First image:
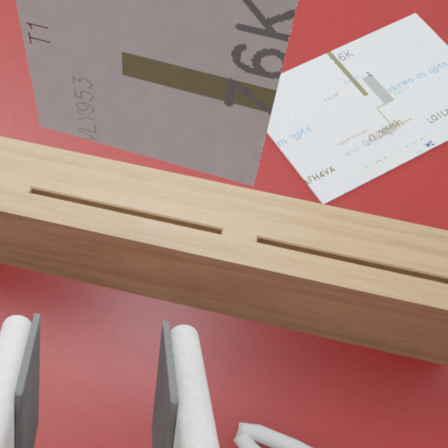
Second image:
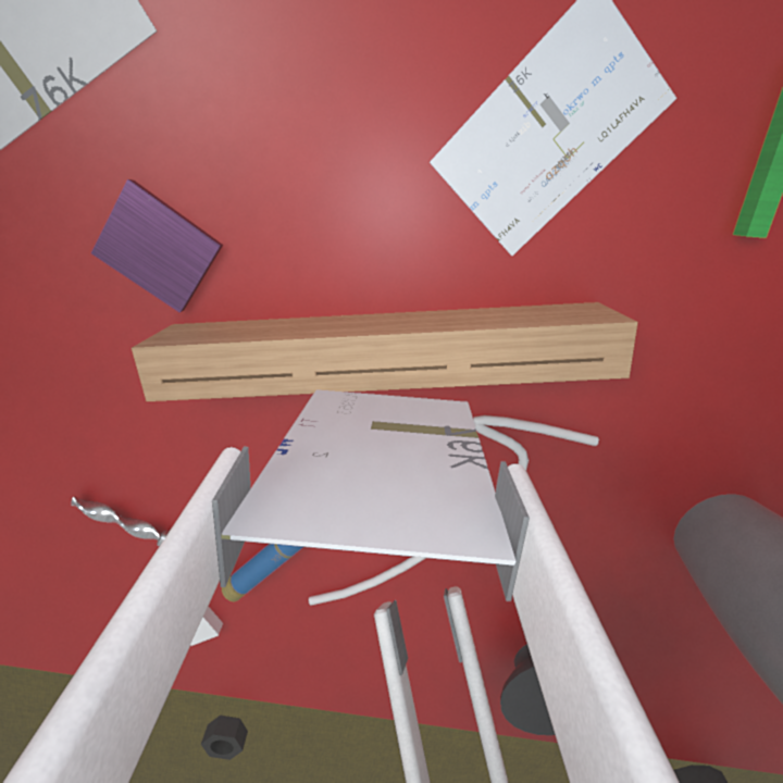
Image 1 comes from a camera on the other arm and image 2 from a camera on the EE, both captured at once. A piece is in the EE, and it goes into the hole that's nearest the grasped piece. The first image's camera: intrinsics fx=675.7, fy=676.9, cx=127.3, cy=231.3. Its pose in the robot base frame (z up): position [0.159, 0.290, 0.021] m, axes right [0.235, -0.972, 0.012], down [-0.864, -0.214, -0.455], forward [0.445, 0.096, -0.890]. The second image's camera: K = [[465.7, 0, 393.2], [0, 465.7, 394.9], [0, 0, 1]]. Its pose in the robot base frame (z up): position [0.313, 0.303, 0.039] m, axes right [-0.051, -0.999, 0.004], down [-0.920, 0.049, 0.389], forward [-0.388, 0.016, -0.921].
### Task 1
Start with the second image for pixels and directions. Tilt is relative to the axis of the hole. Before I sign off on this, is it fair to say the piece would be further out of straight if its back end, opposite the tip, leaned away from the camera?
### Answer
No

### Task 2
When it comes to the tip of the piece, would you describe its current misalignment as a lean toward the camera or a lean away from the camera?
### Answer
Away

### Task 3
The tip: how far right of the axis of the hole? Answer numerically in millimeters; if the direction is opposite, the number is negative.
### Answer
4.3

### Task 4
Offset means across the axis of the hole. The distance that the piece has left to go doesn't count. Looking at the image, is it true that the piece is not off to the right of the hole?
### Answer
No

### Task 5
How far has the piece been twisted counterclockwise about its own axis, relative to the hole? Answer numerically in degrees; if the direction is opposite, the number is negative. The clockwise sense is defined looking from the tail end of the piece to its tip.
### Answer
-7

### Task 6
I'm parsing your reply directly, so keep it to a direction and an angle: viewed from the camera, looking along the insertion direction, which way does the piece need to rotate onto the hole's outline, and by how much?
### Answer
counterclockwise 7°

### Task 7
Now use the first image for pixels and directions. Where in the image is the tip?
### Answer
(144, 154)

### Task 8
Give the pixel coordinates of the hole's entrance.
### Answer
(125, 210)

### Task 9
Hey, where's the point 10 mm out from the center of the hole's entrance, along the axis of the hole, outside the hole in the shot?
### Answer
(125, 192)

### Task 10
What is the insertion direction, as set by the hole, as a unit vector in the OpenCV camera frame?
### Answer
[-0.01, 0.45, 0.89]

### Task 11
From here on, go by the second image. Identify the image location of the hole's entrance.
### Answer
(381, 370)

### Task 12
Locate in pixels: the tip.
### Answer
(391, 396)

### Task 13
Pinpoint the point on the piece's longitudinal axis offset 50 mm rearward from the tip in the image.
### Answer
(381, 460)

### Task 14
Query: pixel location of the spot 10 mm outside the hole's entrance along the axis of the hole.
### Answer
(380, 379)

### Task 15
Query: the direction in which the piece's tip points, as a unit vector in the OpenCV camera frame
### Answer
[0.05, -0.32, 0.95]

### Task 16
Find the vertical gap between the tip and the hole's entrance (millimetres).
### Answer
28.9 mm

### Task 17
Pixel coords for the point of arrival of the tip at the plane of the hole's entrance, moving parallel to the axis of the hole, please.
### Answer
(391, 369)

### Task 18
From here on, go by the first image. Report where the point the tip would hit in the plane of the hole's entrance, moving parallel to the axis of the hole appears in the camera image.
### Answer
(140, 212)
